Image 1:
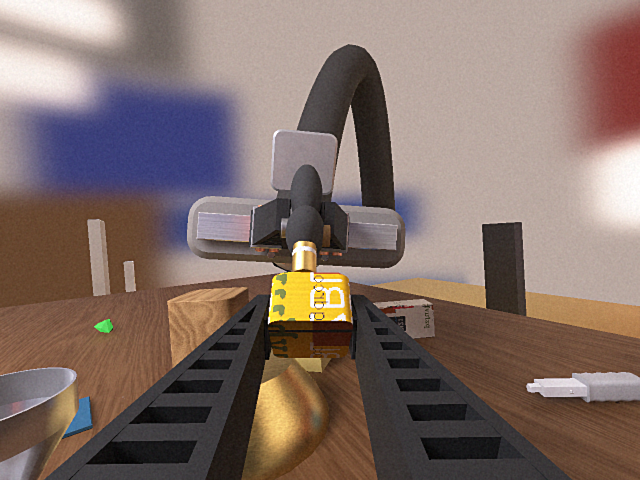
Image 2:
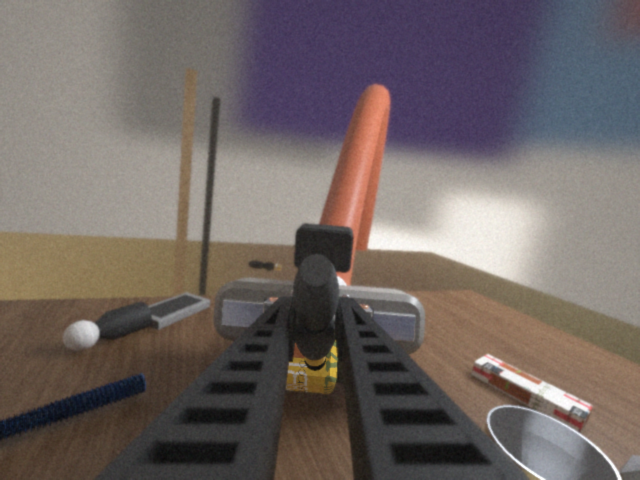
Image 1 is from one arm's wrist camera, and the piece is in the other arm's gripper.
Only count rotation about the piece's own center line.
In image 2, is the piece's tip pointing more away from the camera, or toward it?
away
